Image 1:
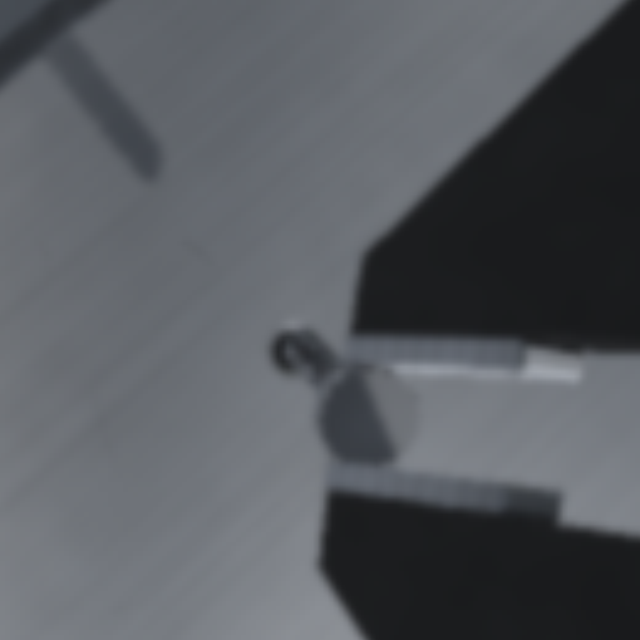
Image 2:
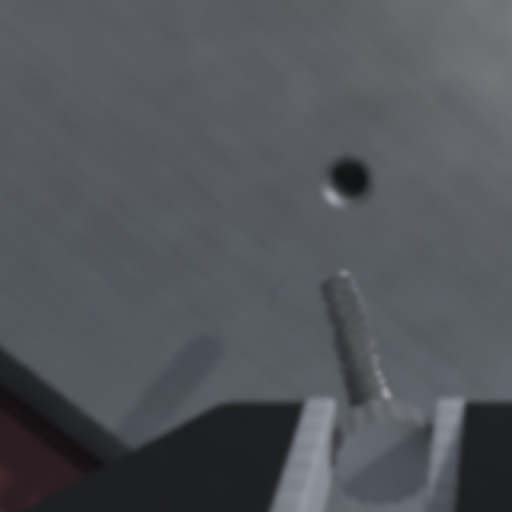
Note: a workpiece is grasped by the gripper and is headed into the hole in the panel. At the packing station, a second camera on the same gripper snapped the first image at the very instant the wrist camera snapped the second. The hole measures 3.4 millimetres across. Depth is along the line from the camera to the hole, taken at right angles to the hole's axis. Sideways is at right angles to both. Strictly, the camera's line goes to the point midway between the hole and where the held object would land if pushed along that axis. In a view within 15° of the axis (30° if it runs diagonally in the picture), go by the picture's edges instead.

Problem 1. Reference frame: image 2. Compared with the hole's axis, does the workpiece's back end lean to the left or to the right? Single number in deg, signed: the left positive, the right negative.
-17
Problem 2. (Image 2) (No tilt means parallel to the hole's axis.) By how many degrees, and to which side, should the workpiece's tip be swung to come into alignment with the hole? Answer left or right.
17 degrees, right
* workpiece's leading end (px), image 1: (302, 346)
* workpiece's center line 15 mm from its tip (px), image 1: (345, 392)
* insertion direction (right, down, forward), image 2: [0.00, -0.29, 0.96]
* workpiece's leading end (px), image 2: (338, 286)
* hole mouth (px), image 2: (347, 182)
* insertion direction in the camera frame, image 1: [-0.42, -0.03, 0.91]
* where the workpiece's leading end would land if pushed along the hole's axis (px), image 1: (236, 344)
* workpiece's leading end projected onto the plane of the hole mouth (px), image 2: (353, 240)
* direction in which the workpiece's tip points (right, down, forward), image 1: [-0.18, -0.24, 0.95]
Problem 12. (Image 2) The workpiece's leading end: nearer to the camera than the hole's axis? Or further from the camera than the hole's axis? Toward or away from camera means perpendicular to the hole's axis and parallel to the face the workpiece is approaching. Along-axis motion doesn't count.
further
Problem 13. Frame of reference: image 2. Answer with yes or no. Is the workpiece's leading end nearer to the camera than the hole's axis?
no
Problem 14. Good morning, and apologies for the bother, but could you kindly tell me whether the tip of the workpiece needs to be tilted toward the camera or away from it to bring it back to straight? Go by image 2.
Away
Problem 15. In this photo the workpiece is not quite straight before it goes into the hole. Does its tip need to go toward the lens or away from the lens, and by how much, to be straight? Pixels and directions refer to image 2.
Away from the lens, 7°
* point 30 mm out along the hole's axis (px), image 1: (480, 355)
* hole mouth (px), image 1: (294, 349)
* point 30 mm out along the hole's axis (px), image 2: (300, 300)
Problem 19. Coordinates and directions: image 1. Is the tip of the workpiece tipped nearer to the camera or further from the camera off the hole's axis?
further
